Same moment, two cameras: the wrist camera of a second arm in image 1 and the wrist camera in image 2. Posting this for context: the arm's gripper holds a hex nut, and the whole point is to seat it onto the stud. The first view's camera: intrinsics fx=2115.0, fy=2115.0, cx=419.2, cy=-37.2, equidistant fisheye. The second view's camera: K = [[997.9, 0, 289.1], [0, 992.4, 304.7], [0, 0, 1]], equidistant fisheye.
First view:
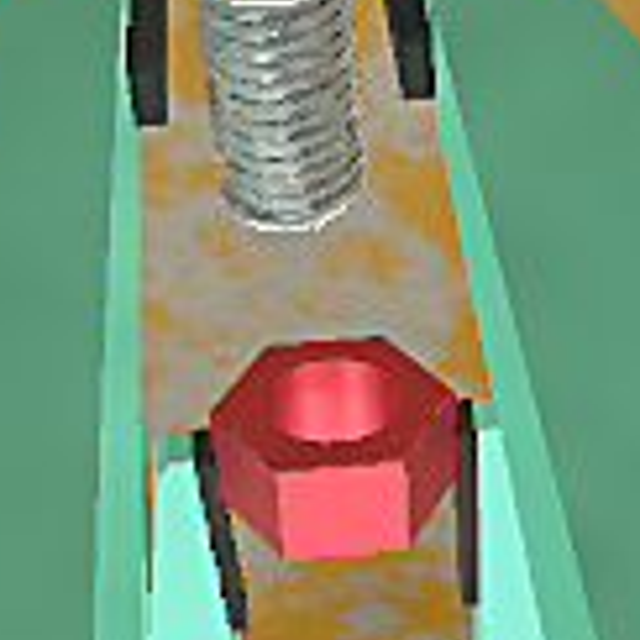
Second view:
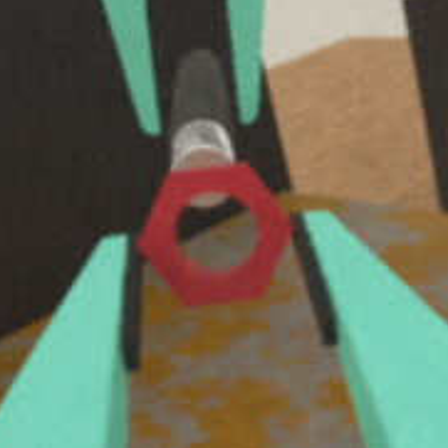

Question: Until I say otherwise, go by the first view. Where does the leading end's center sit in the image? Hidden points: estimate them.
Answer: (332, 399)
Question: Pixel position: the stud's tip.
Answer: (292, 183)
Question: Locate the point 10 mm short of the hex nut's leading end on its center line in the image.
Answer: (337, 485)
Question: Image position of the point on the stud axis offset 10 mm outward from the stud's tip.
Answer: (301, 270)
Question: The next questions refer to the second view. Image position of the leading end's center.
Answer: (217, 230)
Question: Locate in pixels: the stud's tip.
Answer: (203, 177)
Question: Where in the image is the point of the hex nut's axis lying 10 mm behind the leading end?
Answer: (215, 236)
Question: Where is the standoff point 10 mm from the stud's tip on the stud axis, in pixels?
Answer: (204, 192)
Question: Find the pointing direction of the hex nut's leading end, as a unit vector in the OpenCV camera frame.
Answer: [-0.04, -0.17, 0.99]
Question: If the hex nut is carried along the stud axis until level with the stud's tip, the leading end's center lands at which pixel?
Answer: (213, 182)
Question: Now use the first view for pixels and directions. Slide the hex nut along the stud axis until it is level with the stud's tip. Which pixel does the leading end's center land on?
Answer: (310, 172)
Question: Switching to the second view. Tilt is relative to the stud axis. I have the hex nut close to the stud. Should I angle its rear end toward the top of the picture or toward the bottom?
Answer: Bottom
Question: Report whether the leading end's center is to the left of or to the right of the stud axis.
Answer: Right
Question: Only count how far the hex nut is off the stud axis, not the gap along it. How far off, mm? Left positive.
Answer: -1.6 mm
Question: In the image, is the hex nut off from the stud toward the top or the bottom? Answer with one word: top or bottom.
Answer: bottom
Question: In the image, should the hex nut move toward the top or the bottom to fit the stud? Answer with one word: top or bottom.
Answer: top
